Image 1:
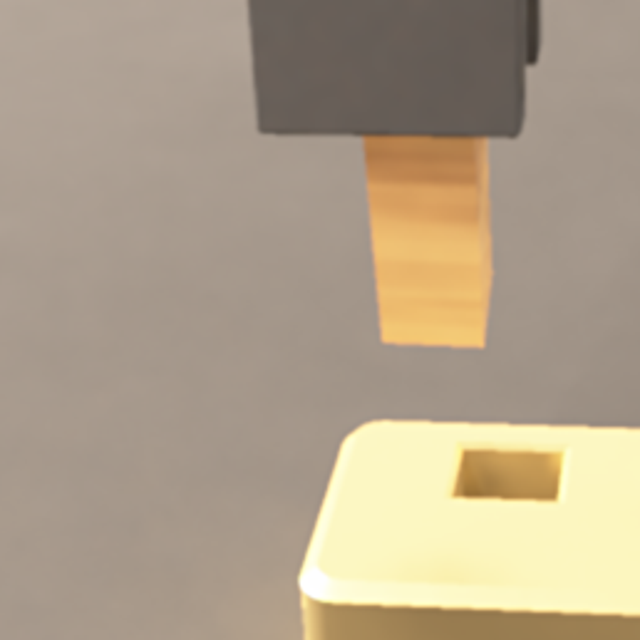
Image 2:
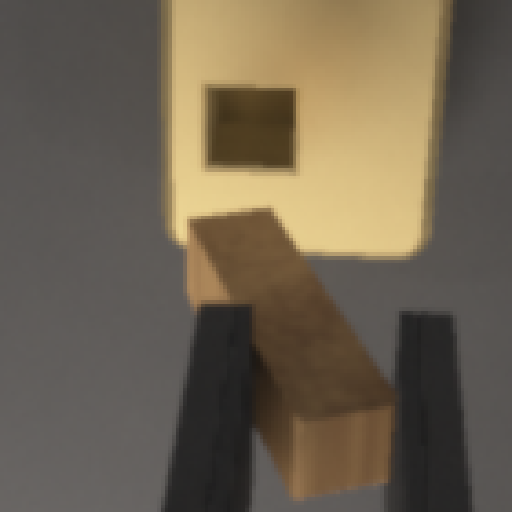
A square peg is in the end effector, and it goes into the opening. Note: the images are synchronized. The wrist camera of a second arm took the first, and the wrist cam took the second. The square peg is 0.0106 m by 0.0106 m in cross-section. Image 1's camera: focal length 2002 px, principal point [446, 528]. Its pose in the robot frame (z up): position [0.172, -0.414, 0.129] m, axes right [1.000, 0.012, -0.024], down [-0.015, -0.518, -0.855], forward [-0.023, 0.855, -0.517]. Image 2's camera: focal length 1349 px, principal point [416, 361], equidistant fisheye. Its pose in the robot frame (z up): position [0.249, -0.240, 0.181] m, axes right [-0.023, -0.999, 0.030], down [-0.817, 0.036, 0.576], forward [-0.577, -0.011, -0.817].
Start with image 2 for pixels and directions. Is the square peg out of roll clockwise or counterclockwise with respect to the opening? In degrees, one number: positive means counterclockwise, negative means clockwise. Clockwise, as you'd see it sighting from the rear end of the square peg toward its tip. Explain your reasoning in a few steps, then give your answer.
Across its tip, its midline runs from [190, 254] to [263, 243]
Matched to the opening, that would run from [190, 254] to [263, 243]
So it's rolled about 0°
Answer: 0
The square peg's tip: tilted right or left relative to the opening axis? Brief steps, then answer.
Tip at [227, 248]
30 mm back along its center line: [306, 383]
If it were straight, that would be at [202, 394]
The difference has a component of 100.7 px right
At about 9.55 px/mm, that's 100.7 / 9.55 = 10.5 mm
Its rear end leans asin(10.5 / 30) = 20° that way, so its tip points left
Answer: Left
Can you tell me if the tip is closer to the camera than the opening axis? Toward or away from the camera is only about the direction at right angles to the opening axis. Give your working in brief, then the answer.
Image 2: tip at [227, 248], opening at [250, 129]
Image 1: tip at [438, 312], opening at [509, 470]
Let g be the gap along the axis, d the offset away from image 2's camera, and s the offset to the right in image 2
s ≈ -0.2 mm
In image 2 it looks 14.9 mm out along the axis: 0.43 g + 0.9 d = 14.9
In image 1 it looks 17.0 mm out along the axis: 0.87 g + 0.12 d - 0.48 s = 17.0
Solving: g = 18.4 mm, d = 7.8 mm
Answer: No
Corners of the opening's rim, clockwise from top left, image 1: [461, 443], [565, 447], [558, 499], [450, 495]
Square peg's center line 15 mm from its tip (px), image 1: [431, 208]
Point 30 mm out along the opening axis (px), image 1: [506, 216]
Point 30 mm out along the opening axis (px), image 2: [230, 243]
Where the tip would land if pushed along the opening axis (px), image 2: [239, 179]
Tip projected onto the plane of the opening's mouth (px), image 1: [442, 462]
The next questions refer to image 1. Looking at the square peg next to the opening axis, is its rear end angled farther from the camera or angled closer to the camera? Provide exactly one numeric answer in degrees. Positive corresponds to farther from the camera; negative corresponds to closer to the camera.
-21
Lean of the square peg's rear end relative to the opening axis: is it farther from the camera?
No
